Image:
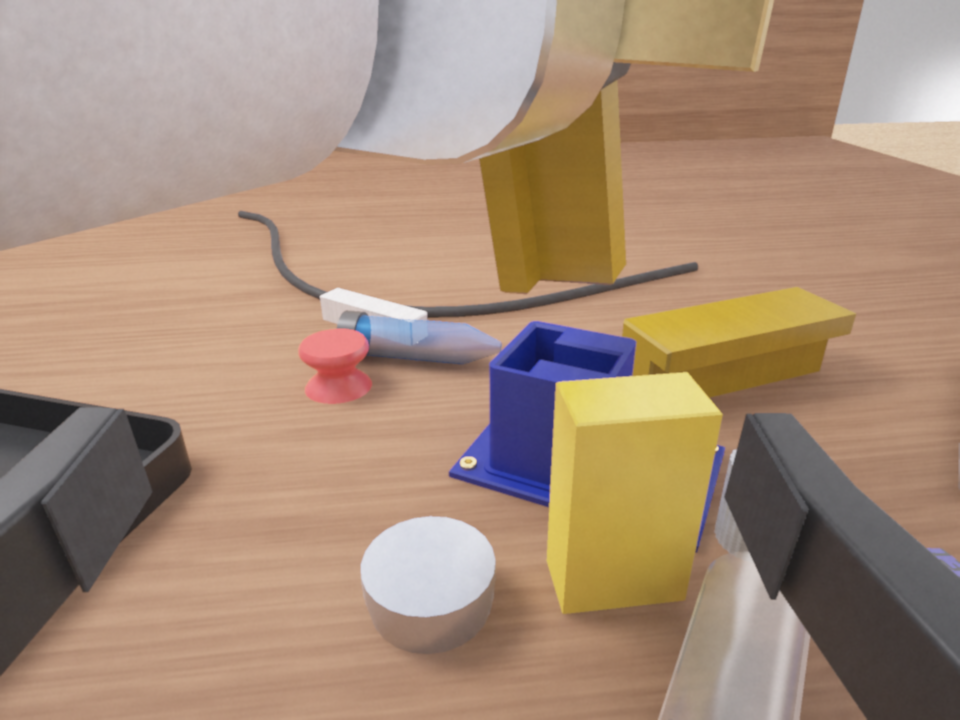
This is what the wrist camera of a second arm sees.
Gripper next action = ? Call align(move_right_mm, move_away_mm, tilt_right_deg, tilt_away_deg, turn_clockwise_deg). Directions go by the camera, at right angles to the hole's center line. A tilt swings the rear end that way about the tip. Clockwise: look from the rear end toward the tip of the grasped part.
align(0.1, -0.1, 8, 4, -1)
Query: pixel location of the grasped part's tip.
[569, 274]
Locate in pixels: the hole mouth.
[564, 352]
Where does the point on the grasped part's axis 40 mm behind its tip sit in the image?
[557, 151]
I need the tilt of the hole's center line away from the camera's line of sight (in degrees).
63°
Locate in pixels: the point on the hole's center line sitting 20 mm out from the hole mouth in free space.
[568, 299]
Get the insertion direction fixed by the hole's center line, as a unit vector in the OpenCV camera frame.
[0.01, 0.88, 0.48]
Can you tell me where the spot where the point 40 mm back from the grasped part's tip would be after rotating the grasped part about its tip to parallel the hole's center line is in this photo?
[576, 147]
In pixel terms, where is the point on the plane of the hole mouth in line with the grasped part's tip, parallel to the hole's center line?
[564, 352]
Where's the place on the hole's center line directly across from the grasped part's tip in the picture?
[569, 274]
